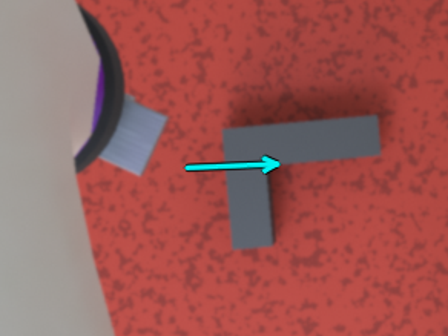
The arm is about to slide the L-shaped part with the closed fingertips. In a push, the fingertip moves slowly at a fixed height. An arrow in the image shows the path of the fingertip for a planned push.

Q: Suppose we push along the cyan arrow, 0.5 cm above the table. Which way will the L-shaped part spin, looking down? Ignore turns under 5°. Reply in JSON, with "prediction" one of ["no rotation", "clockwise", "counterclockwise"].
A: {"prediction": "no rotation"}
